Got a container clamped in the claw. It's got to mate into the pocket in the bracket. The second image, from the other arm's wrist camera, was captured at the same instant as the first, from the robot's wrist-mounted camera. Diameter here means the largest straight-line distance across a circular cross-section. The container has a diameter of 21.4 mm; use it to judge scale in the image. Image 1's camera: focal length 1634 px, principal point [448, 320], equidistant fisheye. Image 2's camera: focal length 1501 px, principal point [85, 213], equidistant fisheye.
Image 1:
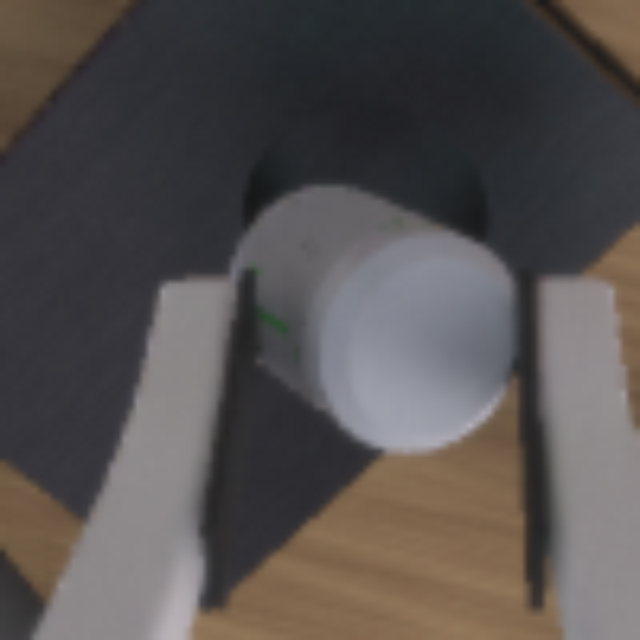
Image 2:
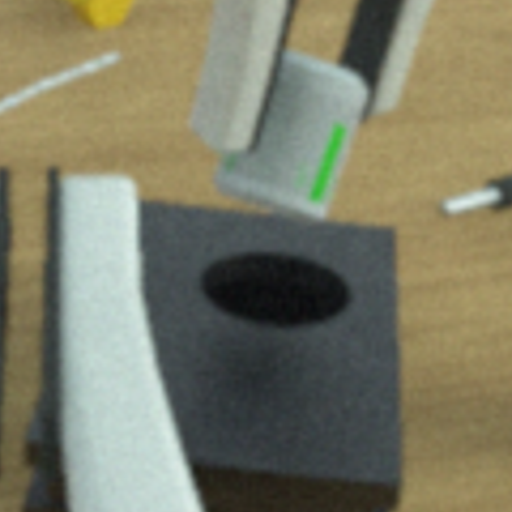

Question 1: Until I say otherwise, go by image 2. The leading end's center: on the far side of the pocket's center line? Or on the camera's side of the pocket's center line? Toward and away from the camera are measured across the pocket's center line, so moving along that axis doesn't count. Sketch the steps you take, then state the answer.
Image 2: leading end at [264, 209], pocket at [275, 288]
Image 1: leading end at [315, 279], pocket at [364, 221]
Let g be the gap along the axis, d the offset away from image 2's camera, and s the offset to the right in image 2
s ≈ -3.6 mm
In image 2 it looks 13.9 mm out along the axis: 0.87 g + 0.49 d = 13.9
In image 1 it looks 6.8 mm out along the axis: 0.39 g - 0.74 d + 0.54 s = 6.8
Solving: g = 17.5 mm, d = -2.6 mm
Final answer: Camera's side
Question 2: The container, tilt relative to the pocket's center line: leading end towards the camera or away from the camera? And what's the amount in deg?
Towards, 26°
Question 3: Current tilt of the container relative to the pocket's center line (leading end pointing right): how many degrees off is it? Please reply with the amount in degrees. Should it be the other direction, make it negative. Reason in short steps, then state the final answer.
Leading end at [264, 209]
20 mm back along its center line: [301, 105]
If it were straight, that would be at [274, 107]
The difference has a component of 26.3 px right
At about 5.61 px/mm, that's 26.3 / 5.61 = 4.7 mm
Its back end leans asin(4.7 / 20) = 14° that way, so its leading end points left
Final answer: -14
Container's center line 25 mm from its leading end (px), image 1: [419, 341]
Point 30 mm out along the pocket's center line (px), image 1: [351, 337]
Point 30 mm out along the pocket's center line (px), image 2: [292, 142]
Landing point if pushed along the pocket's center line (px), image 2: [255, 293]
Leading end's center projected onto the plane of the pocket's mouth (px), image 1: [326, 217]
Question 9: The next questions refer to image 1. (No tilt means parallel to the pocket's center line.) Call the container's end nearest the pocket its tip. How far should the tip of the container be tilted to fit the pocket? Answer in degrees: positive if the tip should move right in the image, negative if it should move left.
+26°
